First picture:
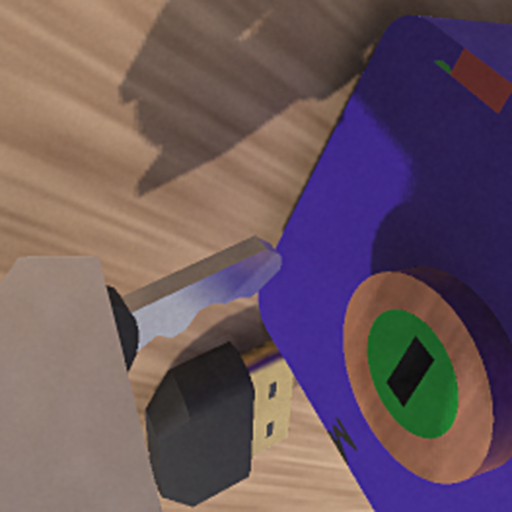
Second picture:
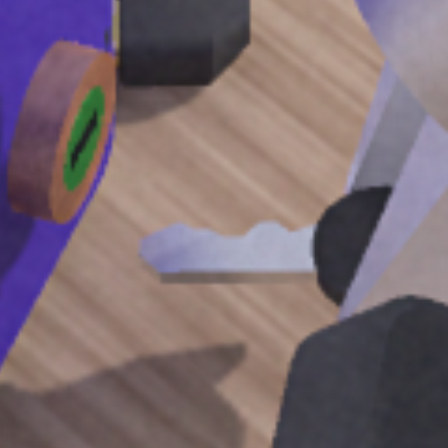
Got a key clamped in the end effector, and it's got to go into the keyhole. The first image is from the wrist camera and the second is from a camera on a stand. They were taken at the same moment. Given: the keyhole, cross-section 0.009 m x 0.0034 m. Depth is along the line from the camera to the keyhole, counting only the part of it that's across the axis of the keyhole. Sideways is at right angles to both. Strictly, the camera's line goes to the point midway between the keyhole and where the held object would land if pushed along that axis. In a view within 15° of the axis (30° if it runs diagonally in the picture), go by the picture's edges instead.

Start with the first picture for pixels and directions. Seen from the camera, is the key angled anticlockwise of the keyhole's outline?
Yes
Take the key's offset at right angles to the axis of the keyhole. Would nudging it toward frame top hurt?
Yes
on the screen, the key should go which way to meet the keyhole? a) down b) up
a
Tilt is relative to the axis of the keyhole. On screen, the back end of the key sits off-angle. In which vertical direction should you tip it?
Up
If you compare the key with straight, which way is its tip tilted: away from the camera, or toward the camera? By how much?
Toward the camera, 11 degrees
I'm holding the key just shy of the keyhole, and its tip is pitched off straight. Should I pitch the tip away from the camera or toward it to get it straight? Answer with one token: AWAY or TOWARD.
AWAY
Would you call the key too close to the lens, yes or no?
No
